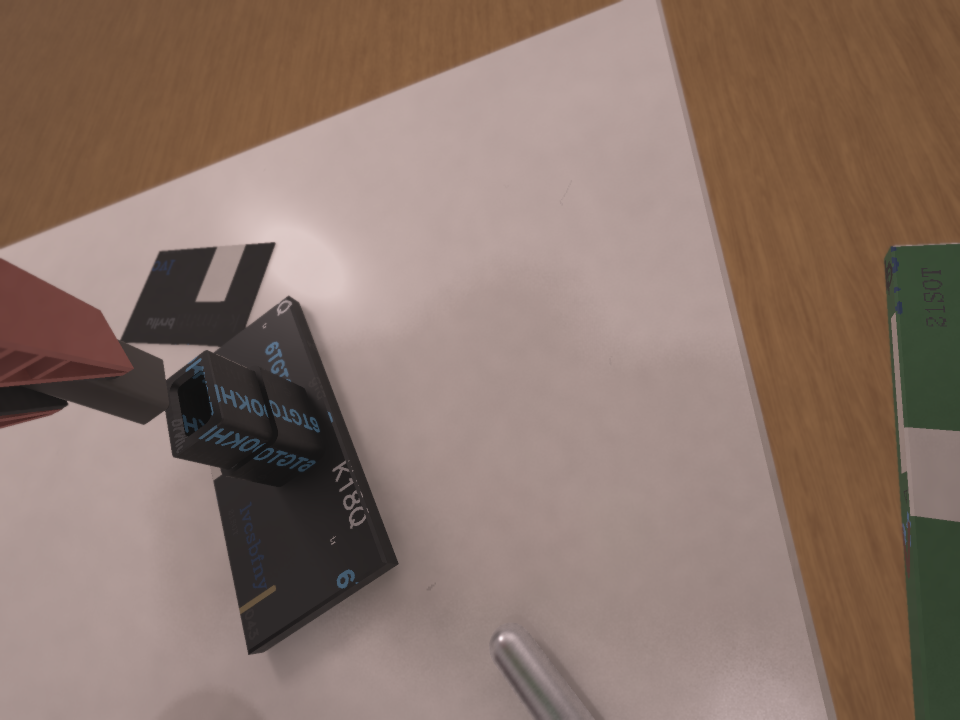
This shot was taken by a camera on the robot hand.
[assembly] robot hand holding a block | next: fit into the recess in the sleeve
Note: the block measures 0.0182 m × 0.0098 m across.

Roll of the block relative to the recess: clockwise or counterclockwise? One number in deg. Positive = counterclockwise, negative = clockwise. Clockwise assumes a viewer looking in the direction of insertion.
0
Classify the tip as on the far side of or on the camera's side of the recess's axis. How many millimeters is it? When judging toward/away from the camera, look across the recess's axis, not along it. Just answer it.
0.5 mm to the far side
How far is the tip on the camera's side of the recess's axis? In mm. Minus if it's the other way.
-0.5
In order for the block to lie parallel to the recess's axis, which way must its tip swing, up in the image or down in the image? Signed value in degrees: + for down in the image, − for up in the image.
-2
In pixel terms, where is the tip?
x=155, y=391
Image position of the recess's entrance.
x=189, y=401
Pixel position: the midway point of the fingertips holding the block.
x=75, y=362
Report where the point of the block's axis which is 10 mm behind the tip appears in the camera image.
x=120, y=378
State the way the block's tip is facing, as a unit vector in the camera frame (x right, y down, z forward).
[0.37, 0.40, 0.84]
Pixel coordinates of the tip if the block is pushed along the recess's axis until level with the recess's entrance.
x=187, y=403
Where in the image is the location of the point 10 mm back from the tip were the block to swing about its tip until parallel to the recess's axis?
x=119, y=380
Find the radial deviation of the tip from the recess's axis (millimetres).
0.8
